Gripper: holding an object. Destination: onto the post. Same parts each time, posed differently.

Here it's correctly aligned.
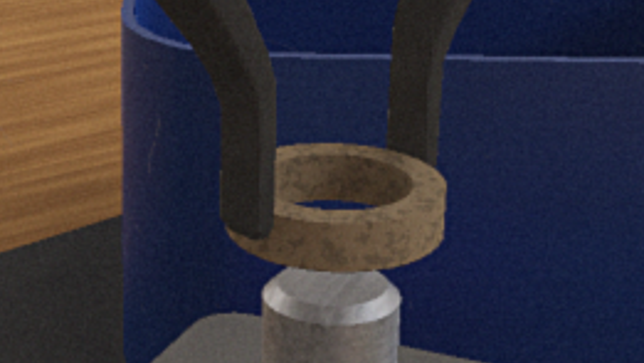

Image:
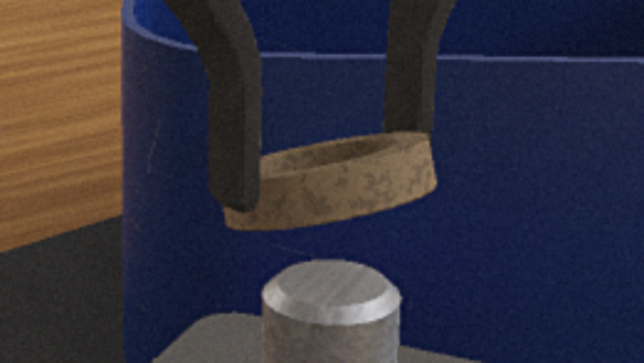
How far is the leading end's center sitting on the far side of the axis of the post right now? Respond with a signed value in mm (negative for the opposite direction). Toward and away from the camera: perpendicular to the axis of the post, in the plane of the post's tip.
4.8
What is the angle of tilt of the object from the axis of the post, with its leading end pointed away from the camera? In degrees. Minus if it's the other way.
-13
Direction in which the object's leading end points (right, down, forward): [0.19, 0.97, 0.16]

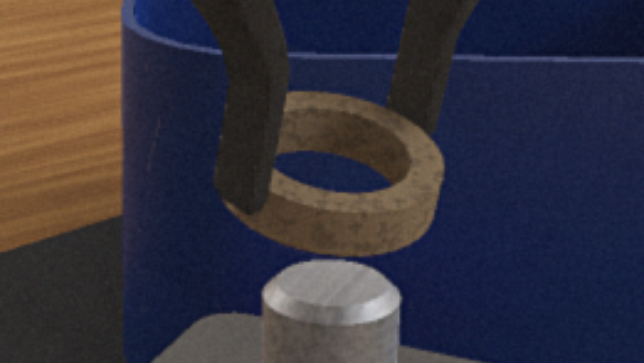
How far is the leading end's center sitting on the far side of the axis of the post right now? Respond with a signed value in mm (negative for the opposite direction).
-2.1
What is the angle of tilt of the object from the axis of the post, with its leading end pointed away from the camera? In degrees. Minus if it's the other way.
11
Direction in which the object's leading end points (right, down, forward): [-0.15, 0.82, 0.55]

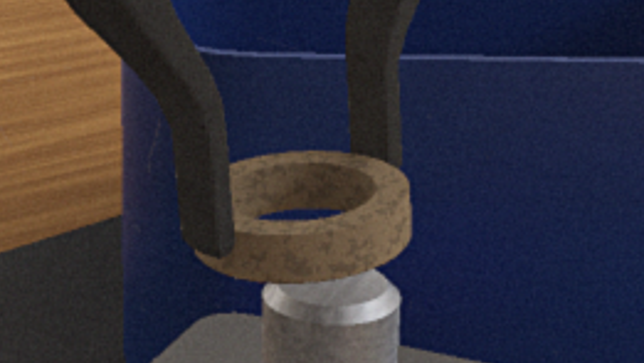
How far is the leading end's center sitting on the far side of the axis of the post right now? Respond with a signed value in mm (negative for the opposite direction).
-1.7
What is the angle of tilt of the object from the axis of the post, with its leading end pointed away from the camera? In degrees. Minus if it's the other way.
1
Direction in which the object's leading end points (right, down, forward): [0.07, 0.92, 0.39]

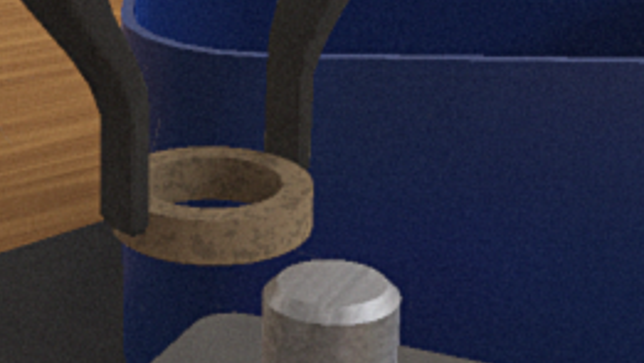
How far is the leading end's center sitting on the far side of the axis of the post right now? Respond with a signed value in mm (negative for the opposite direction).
20.1
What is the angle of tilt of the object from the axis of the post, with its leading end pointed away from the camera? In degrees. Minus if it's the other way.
0
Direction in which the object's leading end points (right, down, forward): [-0.02, 0.92, 0.38]
